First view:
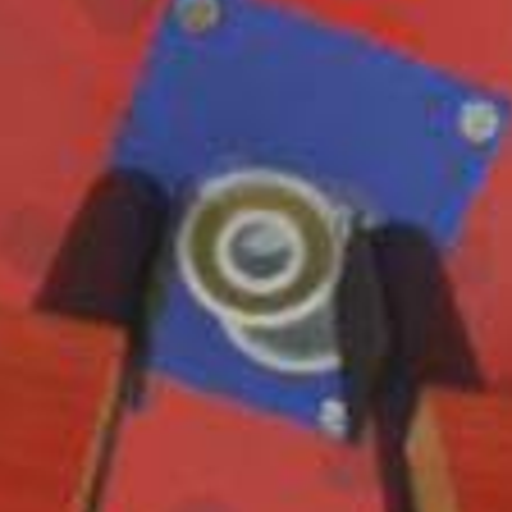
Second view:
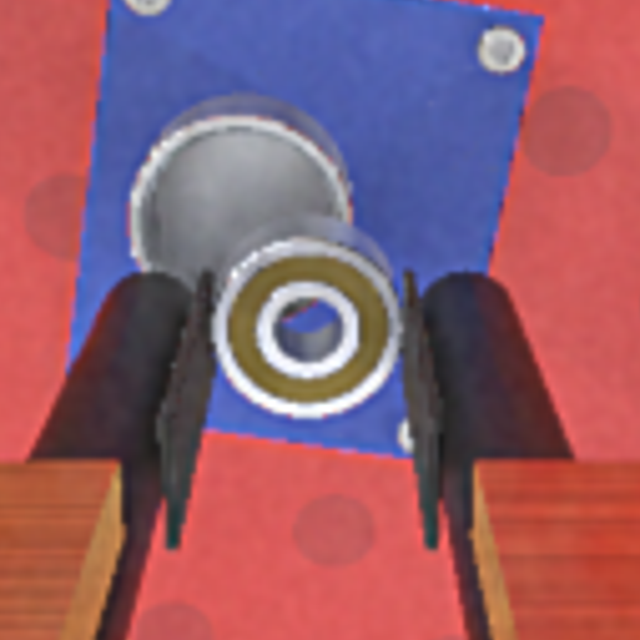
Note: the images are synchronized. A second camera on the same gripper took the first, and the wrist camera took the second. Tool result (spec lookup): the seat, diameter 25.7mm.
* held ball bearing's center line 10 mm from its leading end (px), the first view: [260, 250]
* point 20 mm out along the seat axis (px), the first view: [306, 348]

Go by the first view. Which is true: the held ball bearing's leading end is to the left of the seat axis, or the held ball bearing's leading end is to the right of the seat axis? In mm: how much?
left, 7 mm

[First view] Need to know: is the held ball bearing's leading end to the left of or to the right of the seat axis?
left
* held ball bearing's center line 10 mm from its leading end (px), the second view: [308, 328]
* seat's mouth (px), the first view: [305, 290]
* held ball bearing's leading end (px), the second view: [306, 300]
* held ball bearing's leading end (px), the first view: [263, 225]
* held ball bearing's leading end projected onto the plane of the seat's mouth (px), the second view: [306, 295]
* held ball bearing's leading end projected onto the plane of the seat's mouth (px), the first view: [264, 221]
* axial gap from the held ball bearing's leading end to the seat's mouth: 2 mm
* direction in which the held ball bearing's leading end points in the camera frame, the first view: [0.04, -0.28, 0.96]
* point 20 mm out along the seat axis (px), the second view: [231, 276]

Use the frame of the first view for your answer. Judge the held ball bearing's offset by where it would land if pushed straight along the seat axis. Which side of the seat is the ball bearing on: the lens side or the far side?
the lens side
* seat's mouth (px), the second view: [240, 225]
